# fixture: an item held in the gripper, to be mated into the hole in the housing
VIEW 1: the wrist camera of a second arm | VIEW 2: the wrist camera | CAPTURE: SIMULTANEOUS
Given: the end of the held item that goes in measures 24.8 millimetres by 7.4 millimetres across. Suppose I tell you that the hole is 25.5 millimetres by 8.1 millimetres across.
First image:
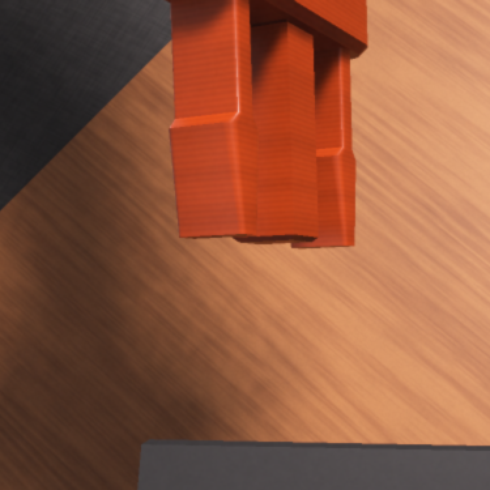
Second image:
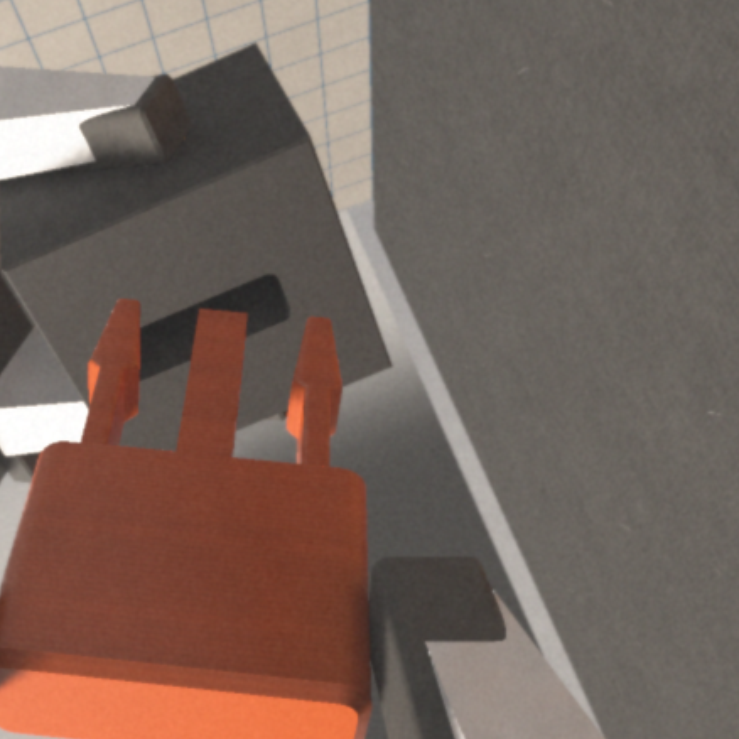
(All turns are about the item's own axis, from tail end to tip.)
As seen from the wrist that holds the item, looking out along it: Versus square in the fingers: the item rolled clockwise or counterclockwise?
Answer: Clockwise
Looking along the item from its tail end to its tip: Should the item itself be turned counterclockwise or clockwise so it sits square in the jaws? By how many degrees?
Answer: 2° counterclockwise
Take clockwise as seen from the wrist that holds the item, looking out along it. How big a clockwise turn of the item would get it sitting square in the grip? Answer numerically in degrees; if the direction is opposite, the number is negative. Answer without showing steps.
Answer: -2
